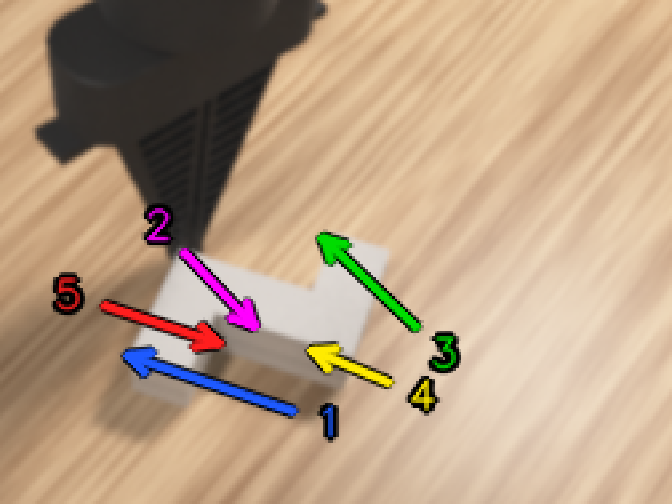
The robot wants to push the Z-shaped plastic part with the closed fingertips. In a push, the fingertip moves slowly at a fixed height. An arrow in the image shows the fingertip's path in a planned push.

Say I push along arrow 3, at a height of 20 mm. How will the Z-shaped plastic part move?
It slides, and turns counterclockwise by about 35° (seen from above).
